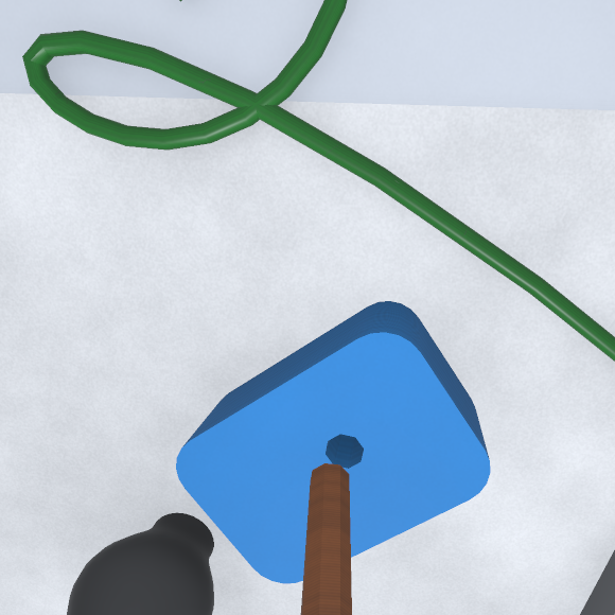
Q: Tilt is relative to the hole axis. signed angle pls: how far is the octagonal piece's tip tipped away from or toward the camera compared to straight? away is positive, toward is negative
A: -10°
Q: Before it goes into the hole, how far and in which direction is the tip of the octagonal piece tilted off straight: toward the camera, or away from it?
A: 10° toward the camera
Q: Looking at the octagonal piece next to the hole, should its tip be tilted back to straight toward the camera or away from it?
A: Its tip should be tilted back away from the camera.
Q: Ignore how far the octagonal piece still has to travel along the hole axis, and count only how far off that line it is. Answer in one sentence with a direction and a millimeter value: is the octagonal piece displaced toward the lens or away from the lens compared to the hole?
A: It is displaced 2.4 mm away from the lens.
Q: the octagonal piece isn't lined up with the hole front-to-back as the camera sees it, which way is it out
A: back, away from the camera
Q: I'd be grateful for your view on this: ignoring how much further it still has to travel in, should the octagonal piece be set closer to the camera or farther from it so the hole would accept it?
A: closer
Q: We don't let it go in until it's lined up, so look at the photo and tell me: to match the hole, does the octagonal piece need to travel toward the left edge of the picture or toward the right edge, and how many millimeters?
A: Toward the right edge, 1.8 mm
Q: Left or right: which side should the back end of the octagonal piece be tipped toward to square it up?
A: Left
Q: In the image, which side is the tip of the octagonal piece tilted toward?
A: Left
